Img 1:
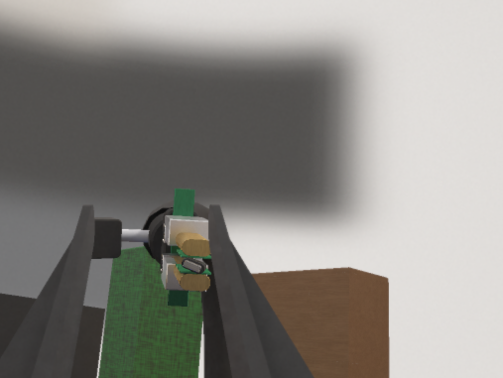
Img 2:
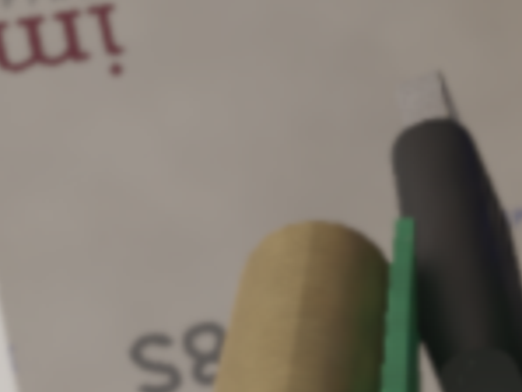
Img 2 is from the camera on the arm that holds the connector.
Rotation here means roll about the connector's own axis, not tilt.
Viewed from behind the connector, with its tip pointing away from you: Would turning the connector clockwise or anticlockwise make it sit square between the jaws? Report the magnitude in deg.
Clockwise, 18°
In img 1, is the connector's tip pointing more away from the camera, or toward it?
Toward
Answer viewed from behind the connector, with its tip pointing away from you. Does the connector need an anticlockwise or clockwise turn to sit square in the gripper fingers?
Clockwise
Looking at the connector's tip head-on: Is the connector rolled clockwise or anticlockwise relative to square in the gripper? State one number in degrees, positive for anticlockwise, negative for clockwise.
-18
